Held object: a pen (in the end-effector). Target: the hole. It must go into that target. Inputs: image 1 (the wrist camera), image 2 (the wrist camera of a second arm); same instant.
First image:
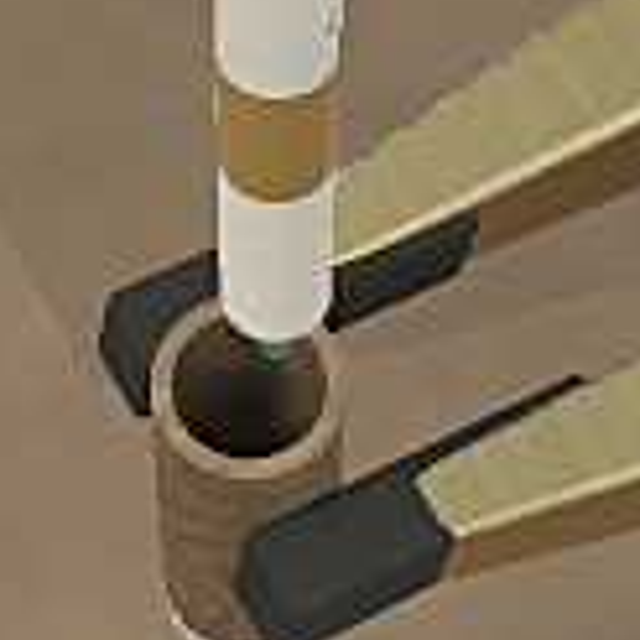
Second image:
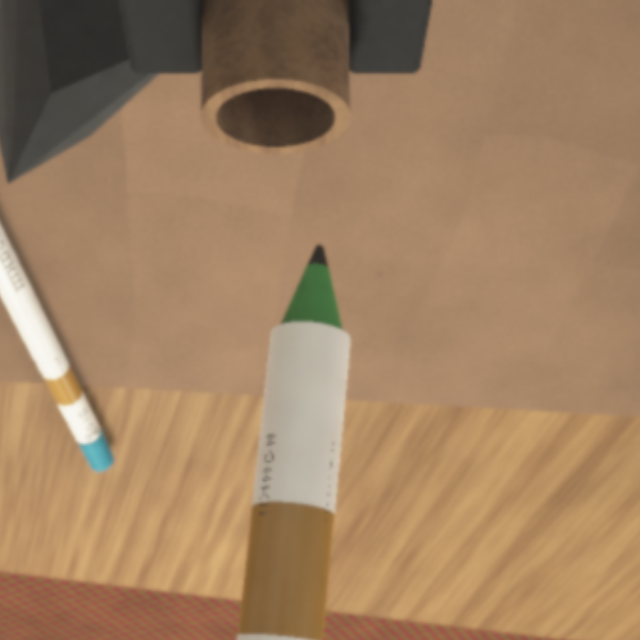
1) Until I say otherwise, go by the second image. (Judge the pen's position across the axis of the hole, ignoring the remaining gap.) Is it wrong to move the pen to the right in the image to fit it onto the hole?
Yes
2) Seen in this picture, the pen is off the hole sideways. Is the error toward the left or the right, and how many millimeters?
Toward the right, 4.1 mm
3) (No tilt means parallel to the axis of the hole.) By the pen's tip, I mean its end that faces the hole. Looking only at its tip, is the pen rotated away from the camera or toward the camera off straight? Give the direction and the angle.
Away from the camera, 3°
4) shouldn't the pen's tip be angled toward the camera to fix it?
yes
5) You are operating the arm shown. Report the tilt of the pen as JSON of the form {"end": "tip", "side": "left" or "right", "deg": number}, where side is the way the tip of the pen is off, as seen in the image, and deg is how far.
{"end": "tip", "side": "right", "deg": 6}
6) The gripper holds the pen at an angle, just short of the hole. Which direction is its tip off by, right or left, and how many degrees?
Right, 6 degrees
